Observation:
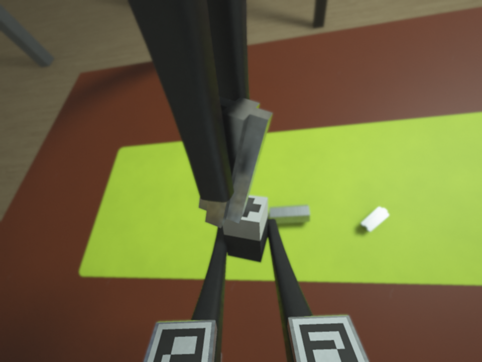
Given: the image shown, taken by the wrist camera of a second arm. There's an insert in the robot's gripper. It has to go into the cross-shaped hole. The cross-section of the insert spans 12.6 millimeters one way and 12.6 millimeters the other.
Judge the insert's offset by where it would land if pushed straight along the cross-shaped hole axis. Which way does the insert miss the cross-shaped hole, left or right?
left
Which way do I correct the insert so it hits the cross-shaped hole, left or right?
right
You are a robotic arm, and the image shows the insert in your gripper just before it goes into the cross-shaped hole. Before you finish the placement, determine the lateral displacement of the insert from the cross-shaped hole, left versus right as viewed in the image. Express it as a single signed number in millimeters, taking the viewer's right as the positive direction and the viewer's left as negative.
-8 mm
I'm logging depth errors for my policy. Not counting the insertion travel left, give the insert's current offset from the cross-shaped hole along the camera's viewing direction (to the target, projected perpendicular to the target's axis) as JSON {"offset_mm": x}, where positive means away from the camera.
{"offset_mm": -24}
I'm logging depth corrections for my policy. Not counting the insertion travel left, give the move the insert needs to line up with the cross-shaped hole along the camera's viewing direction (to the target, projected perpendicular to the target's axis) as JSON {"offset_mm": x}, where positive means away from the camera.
{"offset_mm": 24}
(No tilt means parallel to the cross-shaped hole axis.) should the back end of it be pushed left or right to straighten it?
left
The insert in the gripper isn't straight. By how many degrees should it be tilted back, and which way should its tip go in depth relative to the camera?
6.3°, tip toward the camera
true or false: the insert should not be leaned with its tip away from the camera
true
